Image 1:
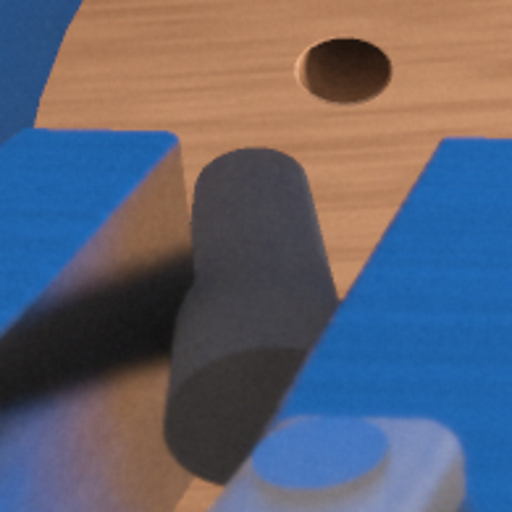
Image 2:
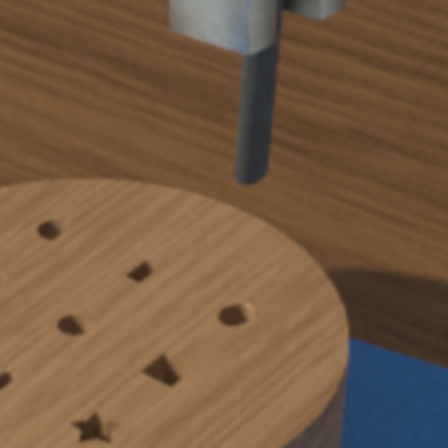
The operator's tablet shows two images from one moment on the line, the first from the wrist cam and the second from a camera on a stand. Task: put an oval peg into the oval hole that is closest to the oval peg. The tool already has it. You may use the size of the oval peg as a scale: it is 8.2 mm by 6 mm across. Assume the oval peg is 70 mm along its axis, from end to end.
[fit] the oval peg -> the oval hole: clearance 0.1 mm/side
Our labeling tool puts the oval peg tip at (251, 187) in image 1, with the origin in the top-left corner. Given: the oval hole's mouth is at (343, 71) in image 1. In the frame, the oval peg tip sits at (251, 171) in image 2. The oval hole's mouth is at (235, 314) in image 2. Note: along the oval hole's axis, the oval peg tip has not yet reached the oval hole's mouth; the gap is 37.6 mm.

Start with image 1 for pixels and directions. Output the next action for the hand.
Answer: Tilt the oval peg's rear end 13° left and 10° down in the image, pivoting on its tip. Roll it 2° counterclockwise, as seen from its rear end. Move the oval peg 2 mm down in the image. Then slide it straight in.
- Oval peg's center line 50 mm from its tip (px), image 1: (259, 320)
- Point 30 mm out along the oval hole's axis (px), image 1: (276, 175)
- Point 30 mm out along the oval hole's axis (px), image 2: (242, 198)
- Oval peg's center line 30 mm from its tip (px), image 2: (259, 75)
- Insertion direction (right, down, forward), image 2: [0.06, 0.78, 0.63]
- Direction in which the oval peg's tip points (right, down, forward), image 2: [0.08, 0.56, 0.82]
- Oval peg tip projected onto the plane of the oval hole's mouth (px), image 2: (242, 317)
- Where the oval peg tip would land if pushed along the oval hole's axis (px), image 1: (341, 53)
